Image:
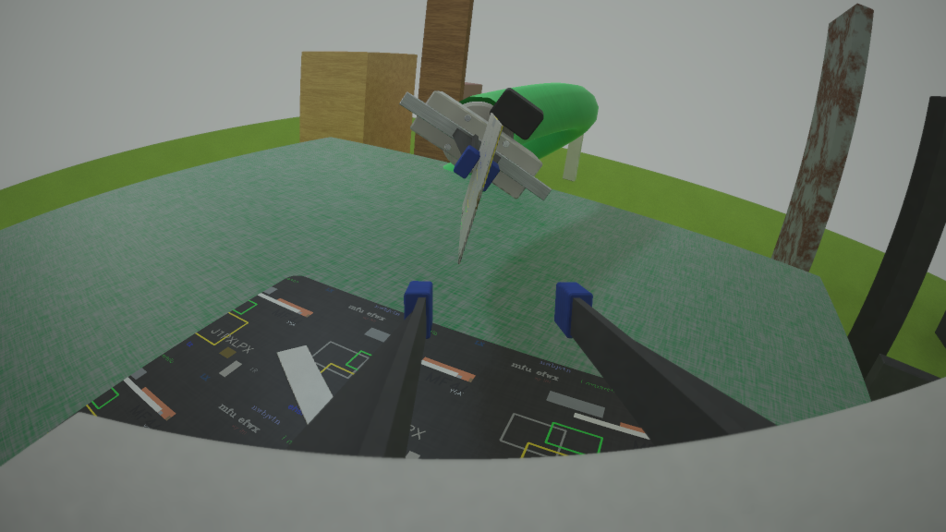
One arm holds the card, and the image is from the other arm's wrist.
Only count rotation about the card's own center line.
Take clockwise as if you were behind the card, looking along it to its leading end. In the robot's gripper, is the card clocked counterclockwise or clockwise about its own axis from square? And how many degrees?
18 deg clockwise
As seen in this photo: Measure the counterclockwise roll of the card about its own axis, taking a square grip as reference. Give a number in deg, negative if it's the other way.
18
